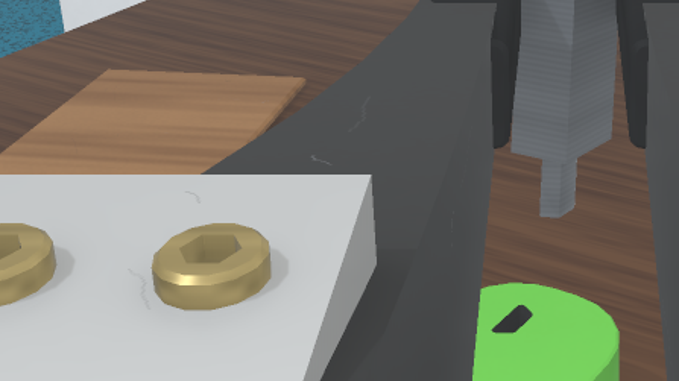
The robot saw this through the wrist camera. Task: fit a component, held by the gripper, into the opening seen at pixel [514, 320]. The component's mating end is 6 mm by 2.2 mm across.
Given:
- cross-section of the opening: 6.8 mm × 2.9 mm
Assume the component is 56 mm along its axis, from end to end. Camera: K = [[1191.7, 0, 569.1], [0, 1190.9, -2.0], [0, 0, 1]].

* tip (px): [559, 211]
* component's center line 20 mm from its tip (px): [567, 47]
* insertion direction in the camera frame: [0.01, 0.94, 0.33]
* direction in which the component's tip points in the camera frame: [-0.05, 0.98, 0.19]
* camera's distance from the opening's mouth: 15.5 cm
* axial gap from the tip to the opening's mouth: 16.7 mm
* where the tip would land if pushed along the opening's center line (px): [561, 330]
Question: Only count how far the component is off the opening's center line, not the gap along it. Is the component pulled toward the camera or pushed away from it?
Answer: pulled
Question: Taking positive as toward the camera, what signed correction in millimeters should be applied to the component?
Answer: -2.5 mm
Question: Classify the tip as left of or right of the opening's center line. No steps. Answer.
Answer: right
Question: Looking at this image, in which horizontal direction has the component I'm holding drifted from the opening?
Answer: To the right.
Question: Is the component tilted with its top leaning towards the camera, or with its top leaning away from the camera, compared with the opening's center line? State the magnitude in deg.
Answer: away, 8.6°
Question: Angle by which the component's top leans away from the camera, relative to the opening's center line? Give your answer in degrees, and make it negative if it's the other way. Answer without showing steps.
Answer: 8.6
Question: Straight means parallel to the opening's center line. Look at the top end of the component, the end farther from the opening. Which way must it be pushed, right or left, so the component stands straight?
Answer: Left
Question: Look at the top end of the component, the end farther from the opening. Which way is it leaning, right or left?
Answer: Right
